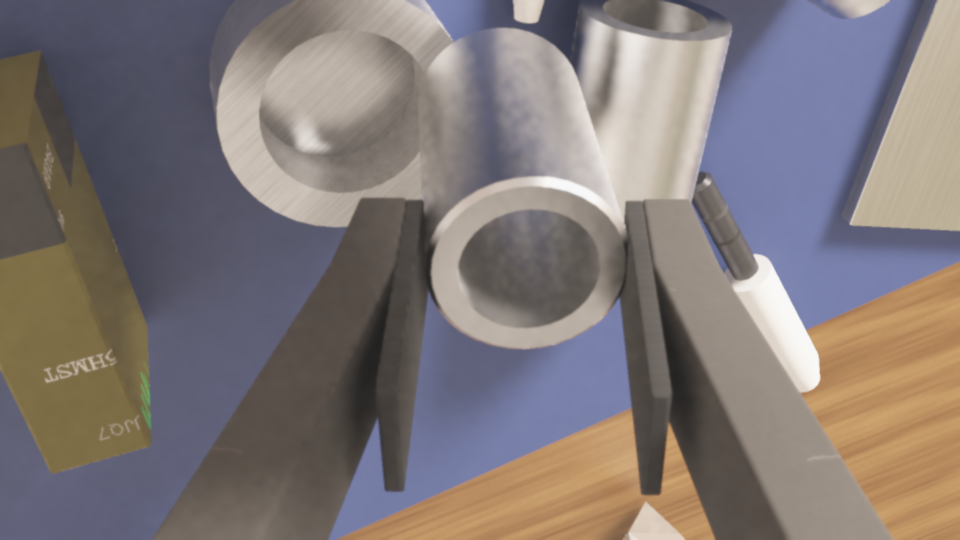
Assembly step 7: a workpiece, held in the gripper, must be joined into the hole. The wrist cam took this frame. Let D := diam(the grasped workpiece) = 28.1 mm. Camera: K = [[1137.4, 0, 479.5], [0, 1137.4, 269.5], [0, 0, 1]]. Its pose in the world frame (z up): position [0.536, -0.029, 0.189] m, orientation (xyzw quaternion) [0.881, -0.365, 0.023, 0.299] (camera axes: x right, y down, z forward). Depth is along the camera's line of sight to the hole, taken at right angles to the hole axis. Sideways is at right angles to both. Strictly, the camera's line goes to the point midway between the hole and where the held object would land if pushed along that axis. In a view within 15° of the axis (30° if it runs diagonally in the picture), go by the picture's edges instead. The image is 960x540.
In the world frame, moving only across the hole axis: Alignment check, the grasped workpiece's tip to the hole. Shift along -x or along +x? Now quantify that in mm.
20.2 mm -x
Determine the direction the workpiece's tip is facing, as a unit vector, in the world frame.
[0.17, -0.10, -0.98]
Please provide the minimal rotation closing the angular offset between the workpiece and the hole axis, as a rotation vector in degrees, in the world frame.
[6, 10, 0]
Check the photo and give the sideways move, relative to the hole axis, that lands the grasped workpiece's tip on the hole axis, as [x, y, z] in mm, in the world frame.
[-20.2, 15.7, 0.0]
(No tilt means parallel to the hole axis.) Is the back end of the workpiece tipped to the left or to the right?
left
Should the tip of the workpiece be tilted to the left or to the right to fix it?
The tip should be tilted to the left.
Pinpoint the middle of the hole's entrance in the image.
[347, 114]
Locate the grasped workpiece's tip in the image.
[499, 104]
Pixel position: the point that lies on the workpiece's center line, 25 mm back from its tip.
[512, 175]
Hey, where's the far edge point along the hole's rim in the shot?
[387, 180]
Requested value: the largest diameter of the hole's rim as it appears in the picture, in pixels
175
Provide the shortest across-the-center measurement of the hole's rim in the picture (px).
160
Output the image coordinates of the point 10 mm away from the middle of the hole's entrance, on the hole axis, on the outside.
[357, 138]
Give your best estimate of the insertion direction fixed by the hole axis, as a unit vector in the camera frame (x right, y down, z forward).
[-0.26, -0.51, 0.82]
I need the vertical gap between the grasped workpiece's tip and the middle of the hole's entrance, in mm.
5.7
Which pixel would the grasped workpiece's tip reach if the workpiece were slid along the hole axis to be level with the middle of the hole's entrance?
[490, 92]
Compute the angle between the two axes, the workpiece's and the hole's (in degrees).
12
